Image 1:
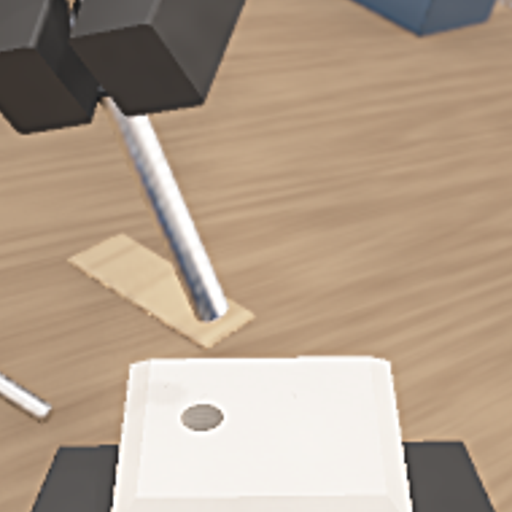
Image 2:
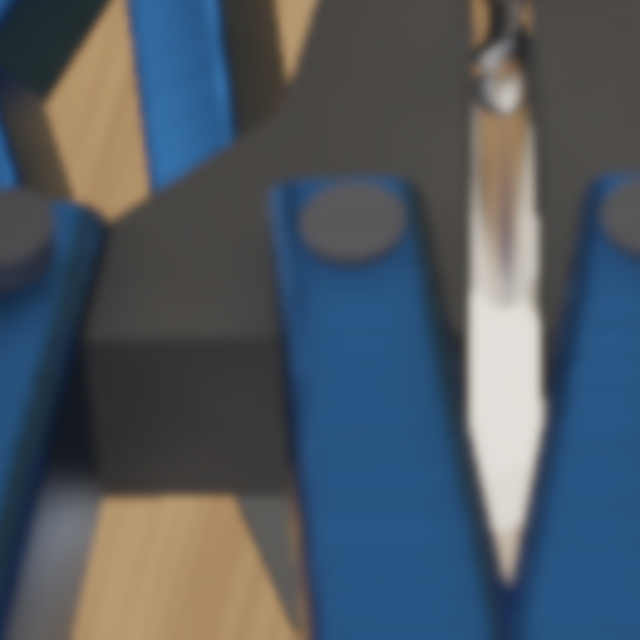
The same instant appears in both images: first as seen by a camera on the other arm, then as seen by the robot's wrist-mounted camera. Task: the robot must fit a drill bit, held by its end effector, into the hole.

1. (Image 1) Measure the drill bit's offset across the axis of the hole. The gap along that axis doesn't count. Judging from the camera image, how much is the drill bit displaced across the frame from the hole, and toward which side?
1.2 mm toward the right

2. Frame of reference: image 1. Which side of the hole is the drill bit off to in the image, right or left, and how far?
Right, 1.2 mm

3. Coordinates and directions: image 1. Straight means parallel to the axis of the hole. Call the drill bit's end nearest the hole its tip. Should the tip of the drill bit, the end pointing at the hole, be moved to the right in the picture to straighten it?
No

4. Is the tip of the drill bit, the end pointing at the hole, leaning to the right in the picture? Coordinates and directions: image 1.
Yes

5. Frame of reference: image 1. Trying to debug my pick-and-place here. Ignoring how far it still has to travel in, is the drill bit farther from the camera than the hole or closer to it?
Farther
